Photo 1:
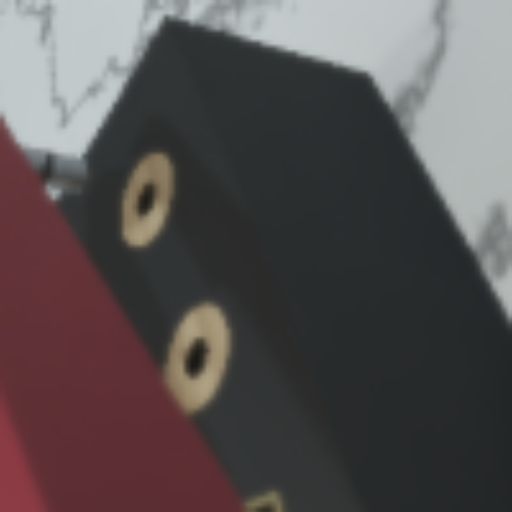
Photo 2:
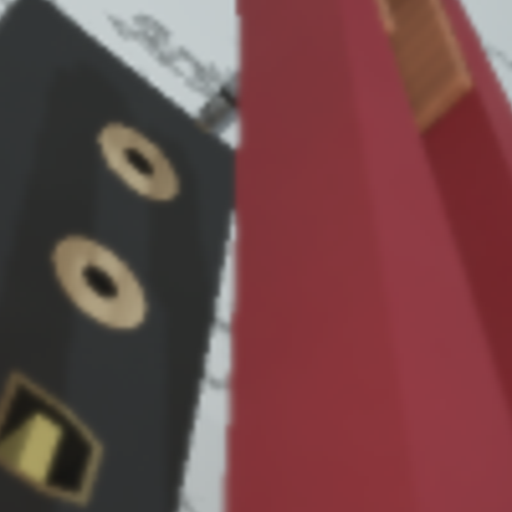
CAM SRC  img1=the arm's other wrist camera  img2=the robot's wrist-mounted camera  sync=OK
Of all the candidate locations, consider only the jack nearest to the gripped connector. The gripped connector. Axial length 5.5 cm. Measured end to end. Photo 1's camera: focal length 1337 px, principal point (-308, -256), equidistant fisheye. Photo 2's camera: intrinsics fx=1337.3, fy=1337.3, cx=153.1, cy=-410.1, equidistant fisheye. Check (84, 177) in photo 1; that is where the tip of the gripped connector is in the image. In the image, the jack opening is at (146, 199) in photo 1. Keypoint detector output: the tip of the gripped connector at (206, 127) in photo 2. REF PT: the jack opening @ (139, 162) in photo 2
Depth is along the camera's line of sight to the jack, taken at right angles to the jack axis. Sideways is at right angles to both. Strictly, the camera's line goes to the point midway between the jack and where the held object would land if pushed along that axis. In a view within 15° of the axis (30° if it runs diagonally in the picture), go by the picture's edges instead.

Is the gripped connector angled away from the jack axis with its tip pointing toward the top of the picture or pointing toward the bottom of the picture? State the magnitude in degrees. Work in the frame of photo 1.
Up, 1.1 deg

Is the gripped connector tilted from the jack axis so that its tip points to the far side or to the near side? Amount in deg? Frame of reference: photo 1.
Can't tell exactly from this view: somewhere between 31.0 deg to the near side and 3.0 deg to the far side. I'd look again from closer, or from another side.

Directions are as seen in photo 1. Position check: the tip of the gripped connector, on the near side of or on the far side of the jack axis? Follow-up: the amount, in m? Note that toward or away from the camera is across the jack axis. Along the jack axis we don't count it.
Near side, 0.002 m

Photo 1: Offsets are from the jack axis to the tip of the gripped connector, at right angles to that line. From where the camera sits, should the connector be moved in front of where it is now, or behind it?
behind

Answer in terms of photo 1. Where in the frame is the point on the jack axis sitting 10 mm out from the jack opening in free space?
(62, 179)

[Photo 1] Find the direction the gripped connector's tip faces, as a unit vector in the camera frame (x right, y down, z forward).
[0.96, 0.28, 0.04]

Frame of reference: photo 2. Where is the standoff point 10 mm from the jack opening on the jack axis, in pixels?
(201, 101)

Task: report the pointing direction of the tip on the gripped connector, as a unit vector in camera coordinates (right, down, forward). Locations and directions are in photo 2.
[-0.61, 0.78, 0.15]

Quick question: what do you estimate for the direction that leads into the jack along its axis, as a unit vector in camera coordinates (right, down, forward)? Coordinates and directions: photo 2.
[-0.63, 0.76, 0.16]

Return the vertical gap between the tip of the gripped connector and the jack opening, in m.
0.009 m

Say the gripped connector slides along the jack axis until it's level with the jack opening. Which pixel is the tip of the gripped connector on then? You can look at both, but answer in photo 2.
(151, 180)

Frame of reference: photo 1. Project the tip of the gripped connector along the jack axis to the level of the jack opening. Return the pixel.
(158, 194)
